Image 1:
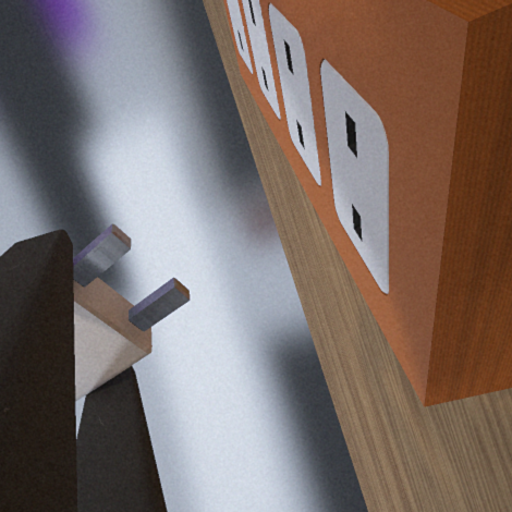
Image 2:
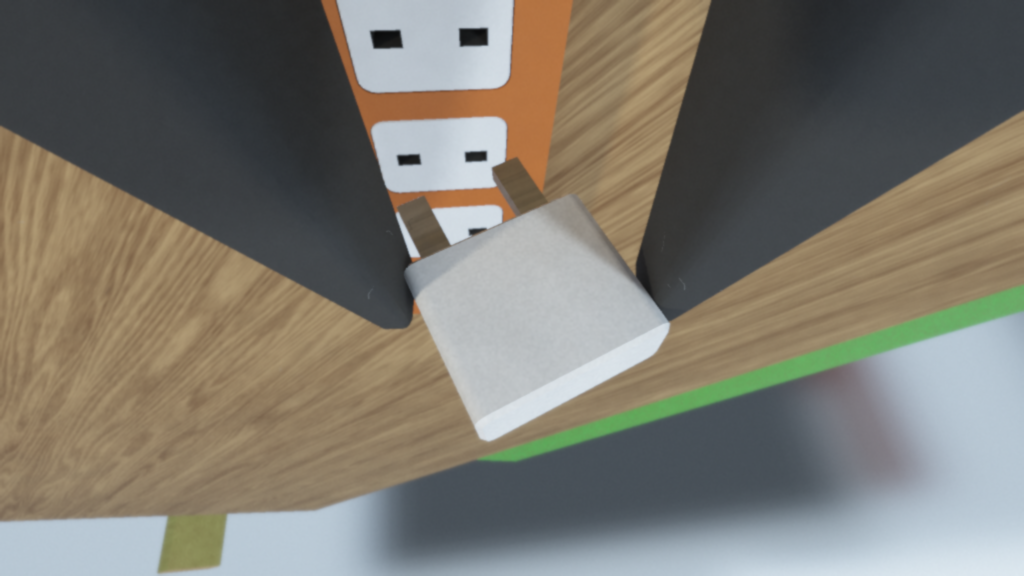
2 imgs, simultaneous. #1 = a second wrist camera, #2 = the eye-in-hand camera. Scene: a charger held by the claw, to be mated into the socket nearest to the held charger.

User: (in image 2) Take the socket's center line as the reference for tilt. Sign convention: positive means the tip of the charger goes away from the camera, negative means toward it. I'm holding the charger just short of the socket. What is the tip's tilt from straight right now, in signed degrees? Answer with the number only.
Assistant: 2
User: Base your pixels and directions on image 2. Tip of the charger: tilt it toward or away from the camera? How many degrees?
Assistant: Toward, 2°
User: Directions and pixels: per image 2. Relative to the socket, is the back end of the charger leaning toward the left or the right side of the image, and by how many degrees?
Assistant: Toward the right side, 21 degrees
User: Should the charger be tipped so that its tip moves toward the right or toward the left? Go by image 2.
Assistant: Its tip should move toward the right.
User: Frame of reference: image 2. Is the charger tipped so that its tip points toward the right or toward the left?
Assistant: Its tip points toward the left.
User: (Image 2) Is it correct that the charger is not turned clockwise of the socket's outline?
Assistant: Yes
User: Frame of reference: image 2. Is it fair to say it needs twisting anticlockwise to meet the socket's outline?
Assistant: No
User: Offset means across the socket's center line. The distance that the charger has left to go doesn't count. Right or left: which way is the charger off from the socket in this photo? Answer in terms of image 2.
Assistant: It's off to the right.
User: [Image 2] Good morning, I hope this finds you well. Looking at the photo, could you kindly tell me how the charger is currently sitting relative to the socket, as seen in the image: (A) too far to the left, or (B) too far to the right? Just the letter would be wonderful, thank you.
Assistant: B
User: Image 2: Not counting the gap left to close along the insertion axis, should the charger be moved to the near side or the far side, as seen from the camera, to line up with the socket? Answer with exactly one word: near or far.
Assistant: near
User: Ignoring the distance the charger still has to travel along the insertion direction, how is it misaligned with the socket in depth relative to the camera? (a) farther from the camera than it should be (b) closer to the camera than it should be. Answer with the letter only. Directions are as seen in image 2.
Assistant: a
